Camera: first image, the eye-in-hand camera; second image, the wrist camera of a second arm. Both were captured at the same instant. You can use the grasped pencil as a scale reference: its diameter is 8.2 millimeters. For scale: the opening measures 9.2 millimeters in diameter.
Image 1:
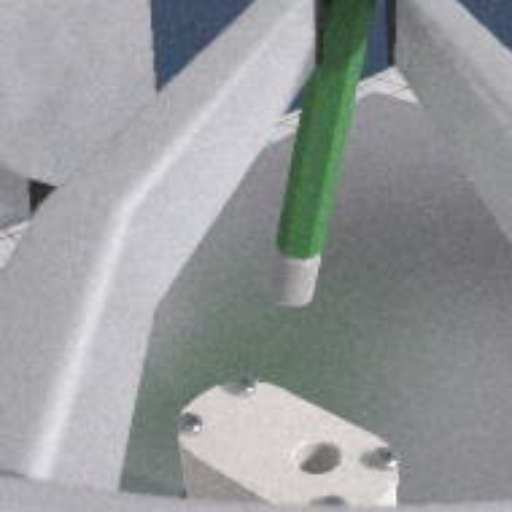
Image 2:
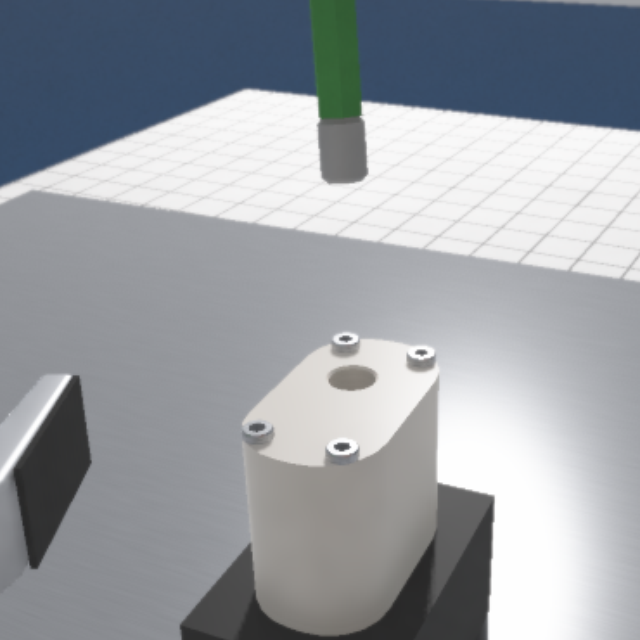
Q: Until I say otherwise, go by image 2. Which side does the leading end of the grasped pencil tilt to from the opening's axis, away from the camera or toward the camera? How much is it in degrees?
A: Toward, 10.1 degrees
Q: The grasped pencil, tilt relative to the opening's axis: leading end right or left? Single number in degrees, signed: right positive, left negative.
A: 2.3
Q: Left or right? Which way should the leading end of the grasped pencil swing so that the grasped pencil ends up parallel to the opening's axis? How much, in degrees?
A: Left, 2.3 degrees
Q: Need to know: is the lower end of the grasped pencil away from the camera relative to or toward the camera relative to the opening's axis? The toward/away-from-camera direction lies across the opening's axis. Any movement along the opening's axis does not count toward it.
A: Toward
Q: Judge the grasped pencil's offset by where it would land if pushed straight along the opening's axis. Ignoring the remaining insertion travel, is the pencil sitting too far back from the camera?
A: No.
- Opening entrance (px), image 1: (316, 456)
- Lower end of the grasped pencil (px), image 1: (288, 296)
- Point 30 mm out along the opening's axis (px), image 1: (314, 348)
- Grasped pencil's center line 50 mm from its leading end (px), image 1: (340, 39)
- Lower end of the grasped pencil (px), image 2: (345, 181)
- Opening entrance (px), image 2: (352, 377)
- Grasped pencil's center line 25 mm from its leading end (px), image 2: (334, 29)
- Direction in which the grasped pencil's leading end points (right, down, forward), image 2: [0.07, 0.95, 0.31]
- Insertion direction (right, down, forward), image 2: [0.03, 0.88, 0.47]
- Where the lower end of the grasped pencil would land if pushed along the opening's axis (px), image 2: (351, 389)
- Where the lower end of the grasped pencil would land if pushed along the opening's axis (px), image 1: (293, 452)
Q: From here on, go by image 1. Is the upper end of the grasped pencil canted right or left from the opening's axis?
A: Right
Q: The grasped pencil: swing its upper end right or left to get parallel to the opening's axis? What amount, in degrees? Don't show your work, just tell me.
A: Left, 10.4 degrees
